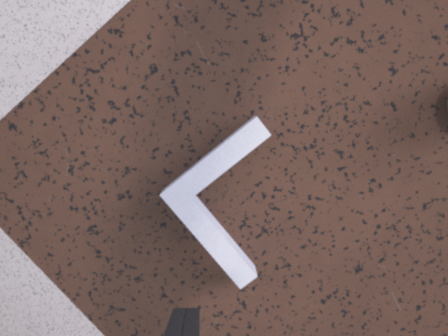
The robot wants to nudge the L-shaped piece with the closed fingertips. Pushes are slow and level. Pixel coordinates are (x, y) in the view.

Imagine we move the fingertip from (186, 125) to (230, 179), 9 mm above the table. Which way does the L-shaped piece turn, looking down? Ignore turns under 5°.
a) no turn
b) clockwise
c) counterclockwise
b
